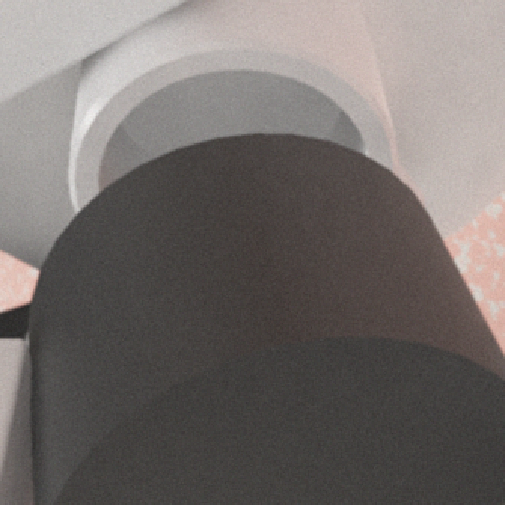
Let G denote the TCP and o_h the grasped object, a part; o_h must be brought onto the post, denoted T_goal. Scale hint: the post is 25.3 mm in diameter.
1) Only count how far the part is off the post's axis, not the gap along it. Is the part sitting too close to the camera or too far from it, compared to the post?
Too far
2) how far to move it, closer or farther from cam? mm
closer, 2.5 mm
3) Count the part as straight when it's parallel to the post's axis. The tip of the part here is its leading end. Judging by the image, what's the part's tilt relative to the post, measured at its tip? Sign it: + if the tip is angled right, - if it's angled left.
-8°
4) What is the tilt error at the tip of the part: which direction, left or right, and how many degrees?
Left, 8°
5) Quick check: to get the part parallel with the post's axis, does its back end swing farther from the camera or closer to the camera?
Farther
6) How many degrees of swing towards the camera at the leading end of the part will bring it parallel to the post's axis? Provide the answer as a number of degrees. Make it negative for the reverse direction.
4
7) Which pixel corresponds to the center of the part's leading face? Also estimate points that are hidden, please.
(242, 311)
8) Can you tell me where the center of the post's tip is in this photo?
(235, 183)
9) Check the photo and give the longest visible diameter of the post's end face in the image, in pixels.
318 px
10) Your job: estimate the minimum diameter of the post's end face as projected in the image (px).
249 px
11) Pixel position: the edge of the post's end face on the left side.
(76, 193)
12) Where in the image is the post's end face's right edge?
(393, 173)
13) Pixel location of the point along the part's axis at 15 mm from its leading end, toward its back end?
(286, 474)
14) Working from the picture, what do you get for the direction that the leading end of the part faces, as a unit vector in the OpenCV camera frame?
[-0.20, -0.45, 0.87]
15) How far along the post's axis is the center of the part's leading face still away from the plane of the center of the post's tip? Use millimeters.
11.1 mm
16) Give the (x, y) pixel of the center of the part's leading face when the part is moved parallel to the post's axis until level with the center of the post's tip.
(236, 208)
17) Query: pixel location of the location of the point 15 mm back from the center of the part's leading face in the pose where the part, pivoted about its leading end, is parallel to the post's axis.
(253, 492)
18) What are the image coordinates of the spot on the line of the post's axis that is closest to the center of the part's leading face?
(241, 285)
